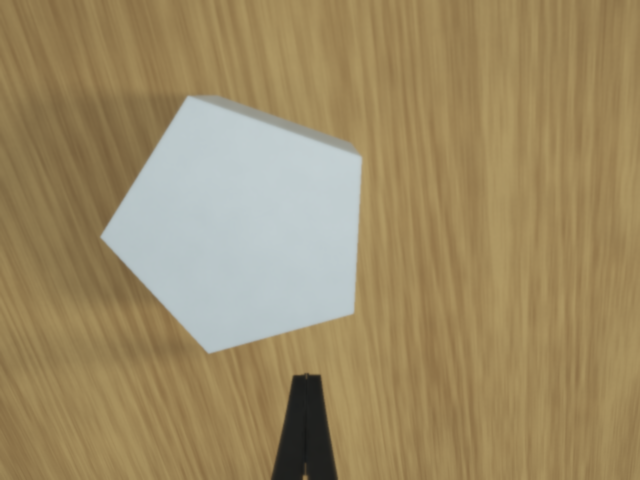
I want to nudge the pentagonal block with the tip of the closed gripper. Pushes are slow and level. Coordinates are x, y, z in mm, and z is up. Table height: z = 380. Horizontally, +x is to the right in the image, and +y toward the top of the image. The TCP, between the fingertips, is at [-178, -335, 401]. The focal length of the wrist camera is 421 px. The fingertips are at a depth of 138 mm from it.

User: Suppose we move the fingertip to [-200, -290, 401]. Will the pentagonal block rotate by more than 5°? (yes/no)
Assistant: yes
